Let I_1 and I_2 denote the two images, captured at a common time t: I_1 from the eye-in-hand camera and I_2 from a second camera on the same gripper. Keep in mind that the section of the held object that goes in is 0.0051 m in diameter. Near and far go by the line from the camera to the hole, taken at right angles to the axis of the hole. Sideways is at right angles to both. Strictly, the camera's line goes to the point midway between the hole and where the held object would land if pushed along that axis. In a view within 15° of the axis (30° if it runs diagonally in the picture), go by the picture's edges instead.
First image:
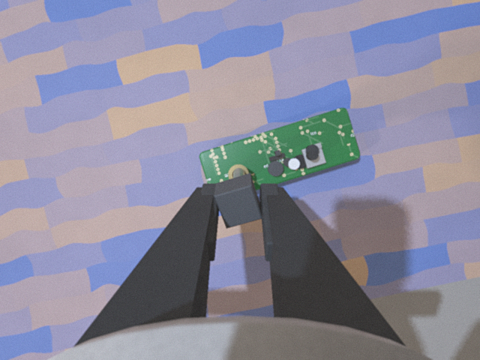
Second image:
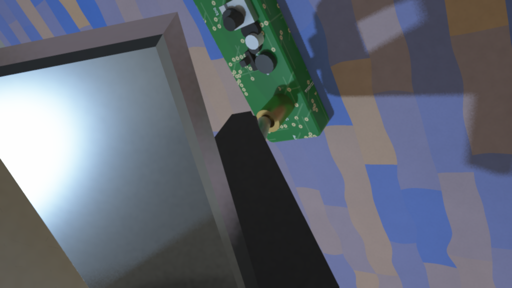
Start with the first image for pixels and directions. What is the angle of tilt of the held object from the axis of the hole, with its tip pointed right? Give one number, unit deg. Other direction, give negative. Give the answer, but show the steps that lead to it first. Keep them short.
Tip at (238, 172)
30 mm back along its center line: (238, 199)
If it were straight, that would be at (236, 174)
The difference has a component of 2.4 px right
At about 2.72 px/mm, that's 2.4 / 2.72 = 0.9 mm
Its back end leans asin(0.9 / 30) = 2° that way, so its tip points left
So: -2
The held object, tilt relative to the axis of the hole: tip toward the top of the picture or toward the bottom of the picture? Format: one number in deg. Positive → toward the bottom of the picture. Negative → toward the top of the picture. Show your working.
Tip at (238, 172)
30 mm back along its center line: (238, 199)
If it were straight, that would be at (236, 174)
The difference has a component of 25.8 px toward the bottom of the picture
At about 2.72 px/mm, that's 25.8 / 2.72 = 9.5 mm
Its back end leans asin(9.5 / 30) = 18° that way, so its tip points toward the top of the picture
So: -18
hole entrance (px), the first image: (238, 174)
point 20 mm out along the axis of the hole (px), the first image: (236, 175)
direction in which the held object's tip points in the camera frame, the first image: [0.00, -0.35, 0.94]
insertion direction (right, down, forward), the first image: [0.03, -0.04, 1.00]
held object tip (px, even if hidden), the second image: (264, 121)
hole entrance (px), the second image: (267, 121)
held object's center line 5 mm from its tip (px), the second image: (261, 128)
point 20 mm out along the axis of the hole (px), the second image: (239, 153)
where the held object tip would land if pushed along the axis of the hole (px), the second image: (265, 120)
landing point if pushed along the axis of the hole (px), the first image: (238, 172)
